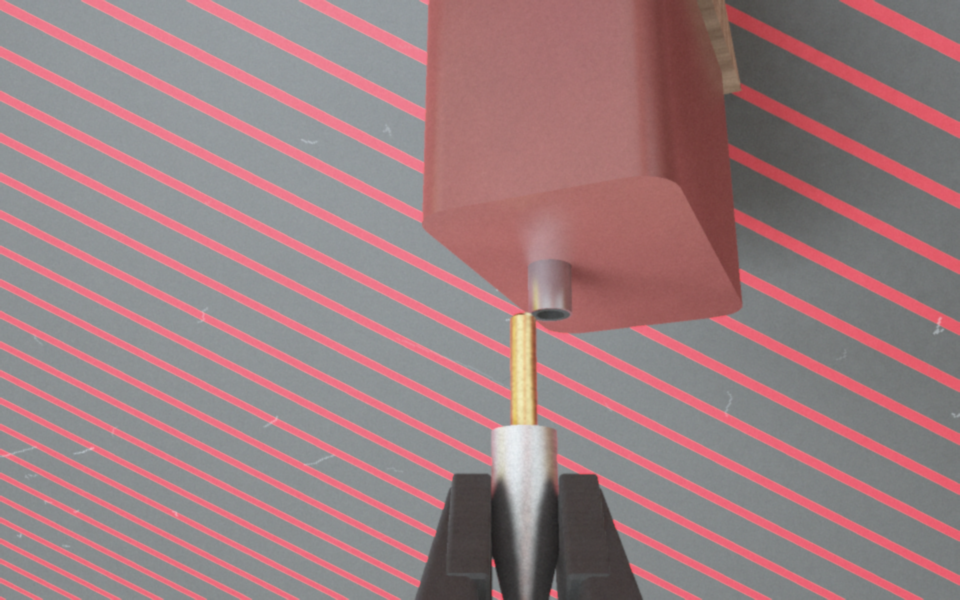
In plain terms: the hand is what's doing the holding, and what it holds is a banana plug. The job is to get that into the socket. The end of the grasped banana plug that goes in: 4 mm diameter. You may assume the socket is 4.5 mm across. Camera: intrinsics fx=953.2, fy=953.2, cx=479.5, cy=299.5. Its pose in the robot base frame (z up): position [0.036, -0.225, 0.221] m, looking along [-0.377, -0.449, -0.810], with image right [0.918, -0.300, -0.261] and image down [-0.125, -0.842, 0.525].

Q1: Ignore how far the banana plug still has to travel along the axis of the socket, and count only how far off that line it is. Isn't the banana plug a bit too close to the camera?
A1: Yes
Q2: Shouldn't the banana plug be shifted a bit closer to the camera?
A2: No
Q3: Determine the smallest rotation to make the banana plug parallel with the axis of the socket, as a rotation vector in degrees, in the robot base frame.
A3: [0, 0, 0]
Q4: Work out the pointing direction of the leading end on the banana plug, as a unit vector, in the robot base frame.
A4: [0.00, 0.65, -0.76]
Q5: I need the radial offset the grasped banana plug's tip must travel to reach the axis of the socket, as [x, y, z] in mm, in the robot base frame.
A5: [2.6, -4.1, -3.4]
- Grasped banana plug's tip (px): [523, 315]
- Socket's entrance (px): [550, 314]
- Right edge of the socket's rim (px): [564, 314]
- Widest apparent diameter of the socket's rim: 28 px
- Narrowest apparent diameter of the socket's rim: 9 px
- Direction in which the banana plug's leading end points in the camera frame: [0.01, -0.94, 0.33]
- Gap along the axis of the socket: 1.4 mm
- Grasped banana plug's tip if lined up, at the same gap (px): [550, 323]
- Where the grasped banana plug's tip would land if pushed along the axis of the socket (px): [522, 306]
